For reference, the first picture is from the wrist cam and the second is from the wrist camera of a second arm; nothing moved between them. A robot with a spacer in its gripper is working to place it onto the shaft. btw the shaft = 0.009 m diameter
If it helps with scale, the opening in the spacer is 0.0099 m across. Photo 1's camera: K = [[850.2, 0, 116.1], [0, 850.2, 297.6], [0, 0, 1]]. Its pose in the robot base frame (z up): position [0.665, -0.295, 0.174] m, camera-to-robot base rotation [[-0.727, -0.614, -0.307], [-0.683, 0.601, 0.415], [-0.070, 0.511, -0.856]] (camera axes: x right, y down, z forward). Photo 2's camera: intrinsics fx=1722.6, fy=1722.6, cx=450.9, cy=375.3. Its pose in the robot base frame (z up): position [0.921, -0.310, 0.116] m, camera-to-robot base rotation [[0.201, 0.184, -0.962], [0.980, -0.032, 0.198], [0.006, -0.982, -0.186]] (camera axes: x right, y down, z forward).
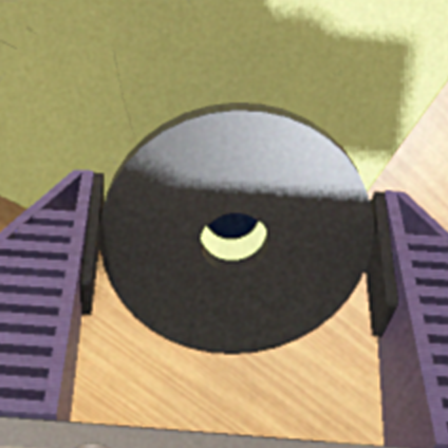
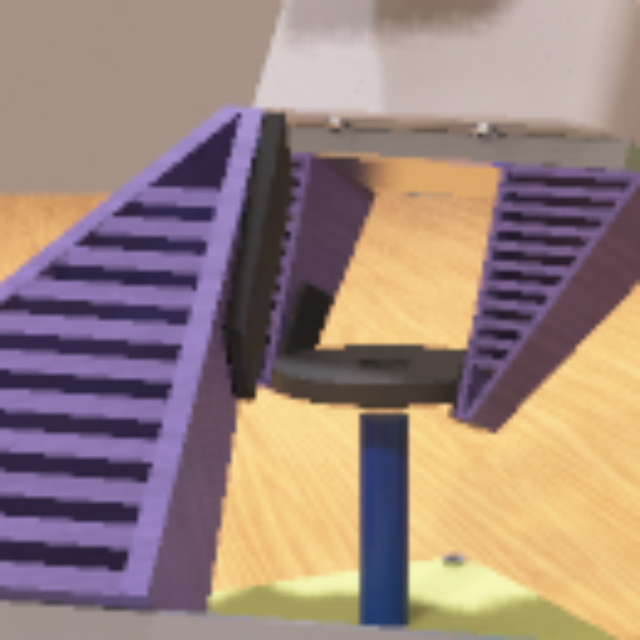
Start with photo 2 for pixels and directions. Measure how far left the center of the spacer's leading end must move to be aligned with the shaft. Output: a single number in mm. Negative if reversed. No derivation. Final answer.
0.1

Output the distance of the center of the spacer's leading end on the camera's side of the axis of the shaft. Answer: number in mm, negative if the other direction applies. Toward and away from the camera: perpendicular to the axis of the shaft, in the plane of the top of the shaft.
0.0

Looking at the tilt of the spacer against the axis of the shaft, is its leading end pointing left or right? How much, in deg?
0°

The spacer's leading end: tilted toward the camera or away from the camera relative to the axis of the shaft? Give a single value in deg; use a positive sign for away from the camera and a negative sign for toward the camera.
0
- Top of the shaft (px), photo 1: (231, 214)
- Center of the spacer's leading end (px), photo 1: (233, 230)
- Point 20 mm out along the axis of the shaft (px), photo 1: (238, 276)
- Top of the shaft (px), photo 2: (384, 415)
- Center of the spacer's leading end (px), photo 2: (384, 385)
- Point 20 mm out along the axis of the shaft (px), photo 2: (383, 306)
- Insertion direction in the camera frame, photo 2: [-0.01, 0.98, 0.19]
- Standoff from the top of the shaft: 5.5 mm
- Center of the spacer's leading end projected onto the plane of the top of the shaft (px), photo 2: (384, 415)
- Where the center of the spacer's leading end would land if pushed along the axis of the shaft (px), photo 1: (231, 215)
